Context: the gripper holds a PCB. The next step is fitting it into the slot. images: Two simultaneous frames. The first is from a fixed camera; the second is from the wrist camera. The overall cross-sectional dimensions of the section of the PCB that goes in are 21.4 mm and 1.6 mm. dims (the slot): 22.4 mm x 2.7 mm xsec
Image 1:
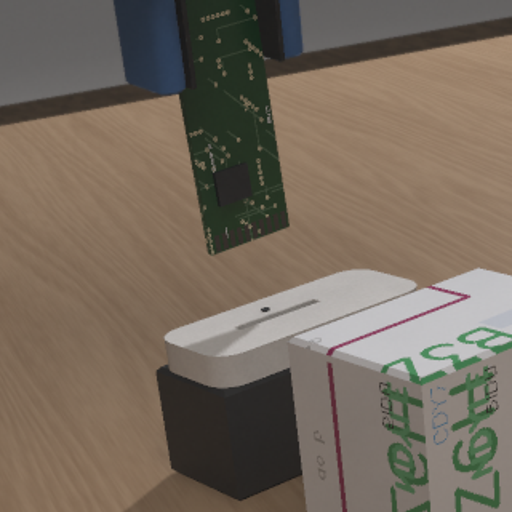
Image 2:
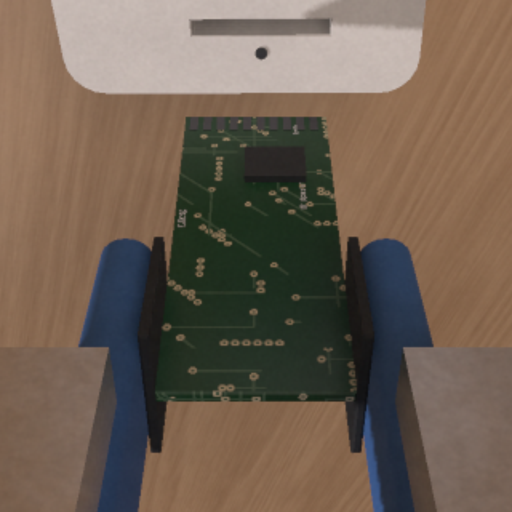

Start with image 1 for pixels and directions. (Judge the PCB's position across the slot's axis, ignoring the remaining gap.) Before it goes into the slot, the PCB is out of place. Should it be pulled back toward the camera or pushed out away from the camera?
Pulled back
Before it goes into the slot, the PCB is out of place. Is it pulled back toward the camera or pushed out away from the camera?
Pushed out
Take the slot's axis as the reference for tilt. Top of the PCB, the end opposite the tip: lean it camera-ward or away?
Away
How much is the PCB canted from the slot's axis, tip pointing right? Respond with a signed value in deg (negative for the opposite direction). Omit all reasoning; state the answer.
2.5
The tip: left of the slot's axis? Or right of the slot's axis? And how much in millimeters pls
4.2 mm left
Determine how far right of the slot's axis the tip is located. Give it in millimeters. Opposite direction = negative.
-4.2
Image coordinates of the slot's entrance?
(277, 314)
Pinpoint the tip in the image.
(249, 240)
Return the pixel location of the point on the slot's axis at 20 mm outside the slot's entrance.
(266, 225)
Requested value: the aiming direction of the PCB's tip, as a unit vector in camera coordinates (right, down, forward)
[0.15, 0.85, 0.51]
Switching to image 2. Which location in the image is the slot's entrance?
(260, 27)
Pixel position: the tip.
(255, 120)
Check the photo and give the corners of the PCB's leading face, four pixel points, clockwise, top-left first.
(186, 115), (325, 115), (325, 124), (186, 124)
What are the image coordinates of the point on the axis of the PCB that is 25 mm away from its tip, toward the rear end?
(255, 221)
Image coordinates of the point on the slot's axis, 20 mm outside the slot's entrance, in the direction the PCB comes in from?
(253, 91)
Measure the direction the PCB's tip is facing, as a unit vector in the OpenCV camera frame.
[0.00, -0.69, 0.72]
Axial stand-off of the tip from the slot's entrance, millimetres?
15.4 mm
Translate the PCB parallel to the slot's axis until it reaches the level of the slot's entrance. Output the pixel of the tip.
(260, 70)
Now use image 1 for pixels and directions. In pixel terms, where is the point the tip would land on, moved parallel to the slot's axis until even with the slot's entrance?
(257, 307)
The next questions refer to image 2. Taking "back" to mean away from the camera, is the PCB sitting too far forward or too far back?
too far back
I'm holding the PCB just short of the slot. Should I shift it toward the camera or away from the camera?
I should shift it toward the camera.
